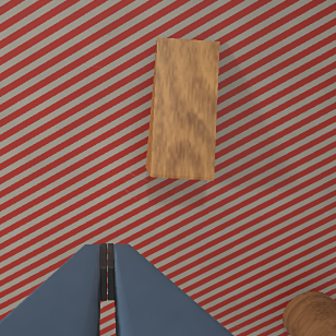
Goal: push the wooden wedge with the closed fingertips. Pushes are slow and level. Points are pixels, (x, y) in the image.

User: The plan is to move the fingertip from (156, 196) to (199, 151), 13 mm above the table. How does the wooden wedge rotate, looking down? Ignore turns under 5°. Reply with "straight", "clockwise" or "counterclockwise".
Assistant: counterclockwise
